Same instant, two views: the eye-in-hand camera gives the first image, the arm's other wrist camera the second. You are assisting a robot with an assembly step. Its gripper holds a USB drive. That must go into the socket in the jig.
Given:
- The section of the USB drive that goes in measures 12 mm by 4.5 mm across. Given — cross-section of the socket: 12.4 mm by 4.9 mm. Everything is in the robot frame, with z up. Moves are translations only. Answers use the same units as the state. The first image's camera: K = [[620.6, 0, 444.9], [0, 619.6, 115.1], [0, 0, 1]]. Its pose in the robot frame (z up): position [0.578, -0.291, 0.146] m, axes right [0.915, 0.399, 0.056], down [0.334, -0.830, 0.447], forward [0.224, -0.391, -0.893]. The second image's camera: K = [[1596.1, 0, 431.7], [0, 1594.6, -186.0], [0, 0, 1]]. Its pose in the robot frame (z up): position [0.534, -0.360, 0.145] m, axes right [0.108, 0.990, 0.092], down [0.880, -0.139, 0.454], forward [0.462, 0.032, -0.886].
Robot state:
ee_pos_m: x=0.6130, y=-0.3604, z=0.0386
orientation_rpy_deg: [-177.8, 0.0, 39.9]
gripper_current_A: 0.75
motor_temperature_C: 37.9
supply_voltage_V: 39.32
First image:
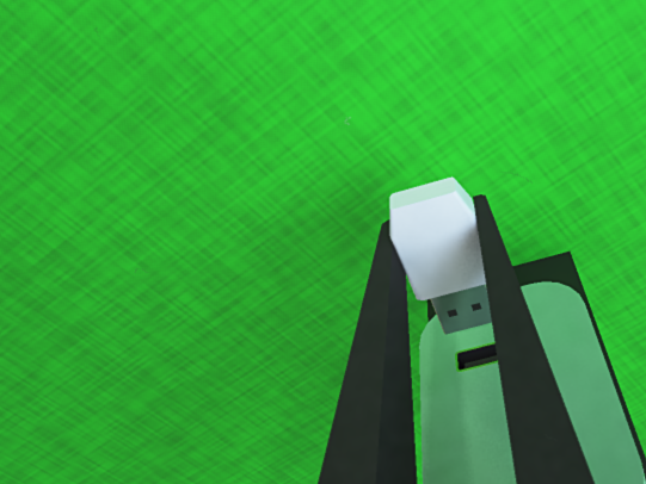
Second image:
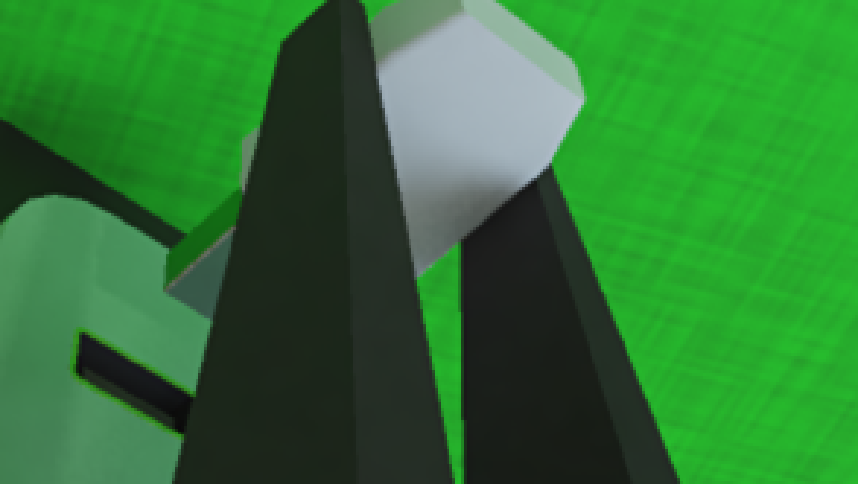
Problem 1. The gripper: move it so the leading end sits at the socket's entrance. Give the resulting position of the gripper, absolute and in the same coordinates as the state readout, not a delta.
x=0.6202, y=-0.3688, z=0.0386
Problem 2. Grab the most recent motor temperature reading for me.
37.9 C
